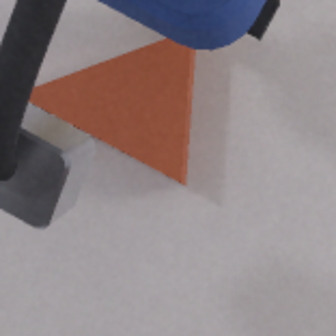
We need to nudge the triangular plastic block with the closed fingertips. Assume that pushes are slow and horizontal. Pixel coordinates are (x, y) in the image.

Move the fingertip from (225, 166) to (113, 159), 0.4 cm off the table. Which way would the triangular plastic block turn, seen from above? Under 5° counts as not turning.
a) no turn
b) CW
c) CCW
b
